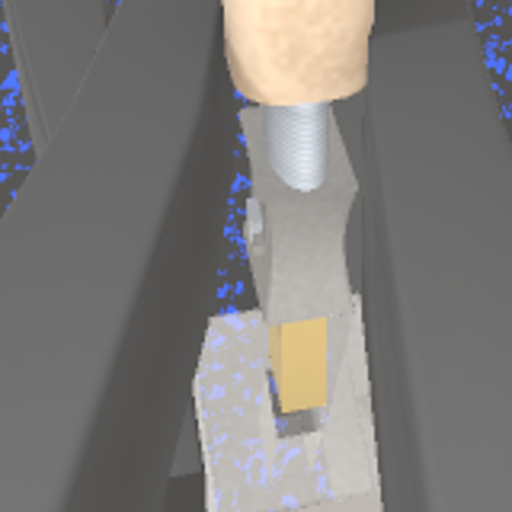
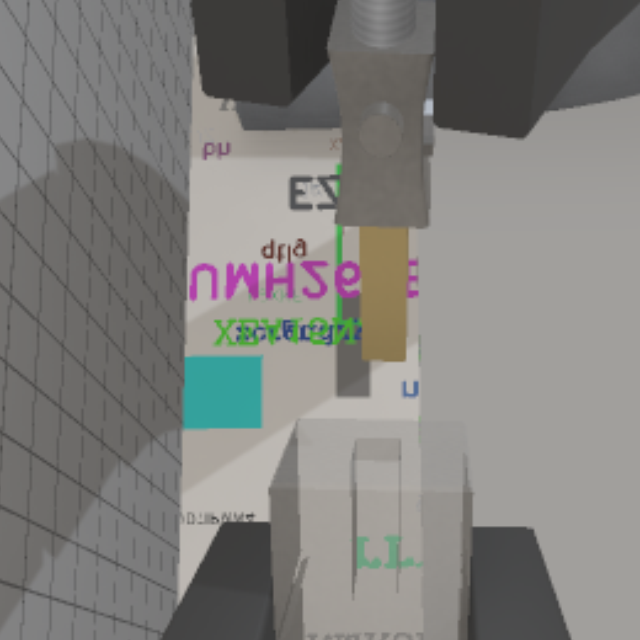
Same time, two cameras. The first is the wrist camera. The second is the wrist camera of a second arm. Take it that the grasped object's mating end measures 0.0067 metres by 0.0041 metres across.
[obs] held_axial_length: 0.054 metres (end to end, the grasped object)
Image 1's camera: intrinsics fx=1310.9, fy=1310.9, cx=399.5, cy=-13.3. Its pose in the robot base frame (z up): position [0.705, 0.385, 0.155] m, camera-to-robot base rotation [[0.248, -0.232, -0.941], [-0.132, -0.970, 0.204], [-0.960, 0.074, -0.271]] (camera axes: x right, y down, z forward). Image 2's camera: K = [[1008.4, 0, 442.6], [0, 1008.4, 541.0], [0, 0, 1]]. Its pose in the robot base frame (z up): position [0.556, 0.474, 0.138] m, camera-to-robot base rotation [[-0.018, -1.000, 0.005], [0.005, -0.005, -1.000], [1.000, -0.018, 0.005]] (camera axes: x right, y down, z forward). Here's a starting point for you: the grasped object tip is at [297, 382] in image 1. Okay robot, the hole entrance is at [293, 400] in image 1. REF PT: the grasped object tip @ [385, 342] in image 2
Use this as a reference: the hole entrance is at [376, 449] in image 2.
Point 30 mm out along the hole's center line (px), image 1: [318, 274]
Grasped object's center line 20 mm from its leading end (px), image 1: [296, 227]
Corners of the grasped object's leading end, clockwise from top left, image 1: [269, 359], [311, 352], [325, 406], [282, 414]
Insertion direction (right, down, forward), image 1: [-0.13, 0.60, 0.79]
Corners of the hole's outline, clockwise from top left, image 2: [355, 437], [400, 438], [398, 461], [350, 460]
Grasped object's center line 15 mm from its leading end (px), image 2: [384, 195]
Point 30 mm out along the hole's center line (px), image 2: [376, 123]
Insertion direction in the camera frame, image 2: [-0.03, 0.92, 0.40]
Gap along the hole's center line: 0.0102 m
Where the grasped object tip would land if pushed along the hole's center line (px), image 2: [385, 443]
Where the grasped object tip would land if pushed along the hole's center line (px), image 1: [290, 419]
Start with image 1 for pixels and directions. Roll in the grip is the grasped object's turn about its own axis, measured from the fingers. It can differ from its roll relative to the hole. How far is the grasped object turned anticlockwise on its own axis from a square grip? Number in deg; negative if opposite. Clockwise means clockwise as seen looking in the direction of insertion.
13.9
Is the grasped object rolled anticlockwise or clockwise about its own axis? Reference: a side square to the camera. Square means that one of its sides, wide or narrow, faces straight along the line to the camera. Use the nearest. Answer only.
Anticlockwise
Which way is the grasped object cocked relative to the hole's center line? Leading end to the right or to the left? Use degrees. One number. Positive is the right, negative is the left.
7.6
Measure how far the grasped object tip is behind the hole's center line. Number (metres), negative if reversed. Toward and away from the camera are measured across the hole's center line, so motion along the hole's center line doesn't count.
-0.0021
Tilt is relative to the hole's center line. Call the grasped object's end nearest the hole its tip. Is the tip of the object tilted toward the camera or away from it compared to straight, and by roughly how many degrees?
Toward the camera, 19.0°
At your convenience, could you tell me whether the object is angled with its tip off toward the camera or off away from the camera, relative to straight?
Toward
